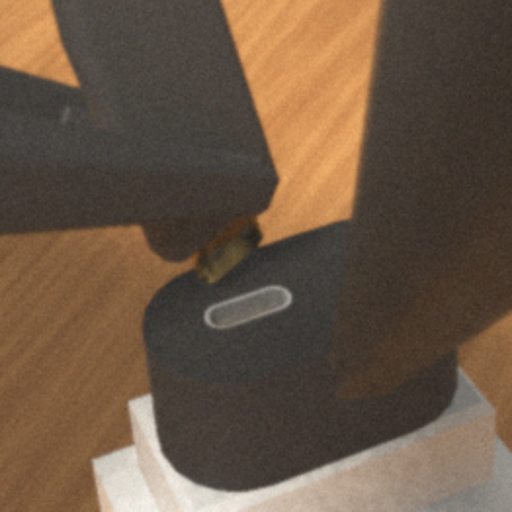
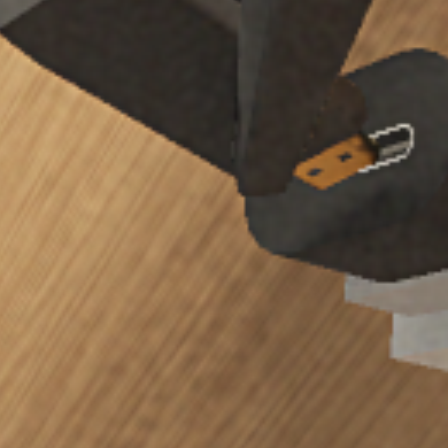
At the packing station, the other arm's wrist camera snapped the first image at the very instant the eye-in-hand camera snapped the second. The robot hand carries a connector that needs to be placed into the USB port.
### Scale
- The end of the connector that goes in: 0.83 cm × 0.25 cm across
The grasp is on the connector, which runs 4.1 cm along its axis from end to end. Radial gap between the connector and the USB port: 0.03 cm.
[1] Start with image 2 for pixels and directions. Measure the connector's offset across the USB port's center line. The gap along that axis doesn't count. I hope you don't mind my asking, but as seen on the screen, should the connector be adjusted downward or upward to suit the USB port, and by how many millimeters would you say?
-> Upward, 2.7 mm

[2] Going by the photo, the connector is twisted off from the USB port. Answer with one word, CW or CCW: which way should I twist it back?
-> CW

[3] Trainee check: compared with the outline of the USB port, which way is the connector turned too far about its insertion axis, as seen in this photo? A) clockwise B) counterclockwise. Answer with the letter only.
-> B

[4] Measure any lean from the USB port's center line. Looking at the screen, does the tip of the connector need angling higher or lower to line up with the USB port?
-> Higher

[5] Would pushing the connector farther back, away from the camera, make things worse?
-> No

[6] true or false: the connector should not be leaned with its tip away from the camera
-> true
